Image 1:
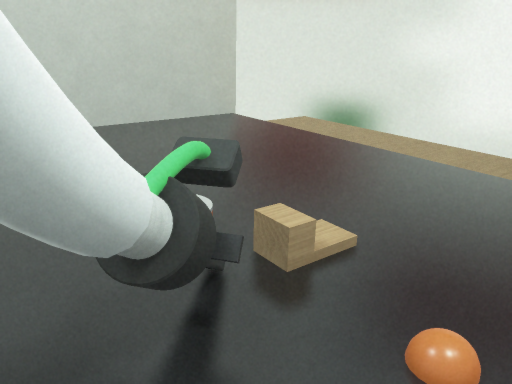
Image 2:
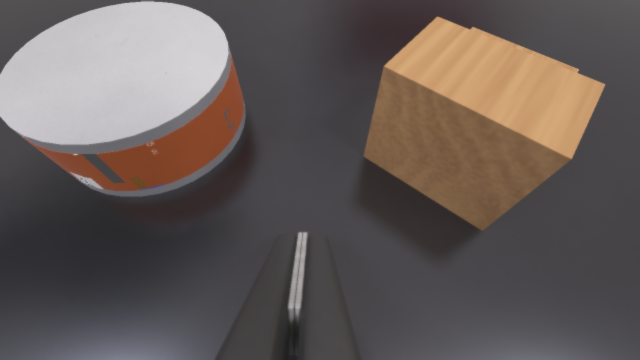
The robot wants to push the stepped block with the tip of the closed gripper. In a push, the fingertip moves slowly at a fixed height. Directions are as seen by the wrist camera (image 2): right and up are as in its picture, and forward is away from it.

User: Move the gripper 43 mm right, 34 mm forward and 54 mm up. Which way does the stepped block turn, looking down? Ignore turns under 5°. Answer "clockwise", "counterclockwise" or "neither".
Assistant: clockwise
